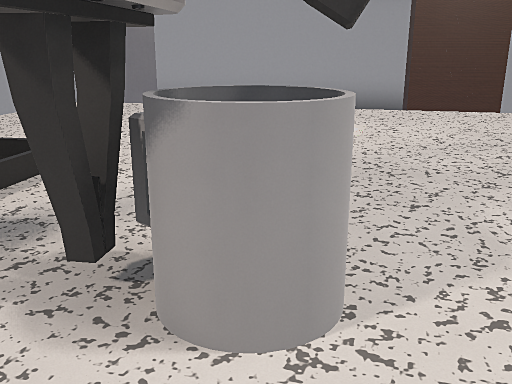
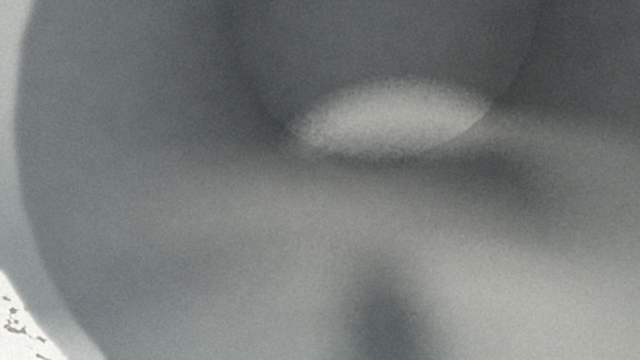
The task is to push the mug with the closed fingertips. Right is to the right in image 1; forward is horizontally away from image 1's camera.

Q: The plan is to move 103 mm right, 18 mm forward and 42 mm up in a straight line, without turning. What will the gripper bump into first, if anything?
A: The mug
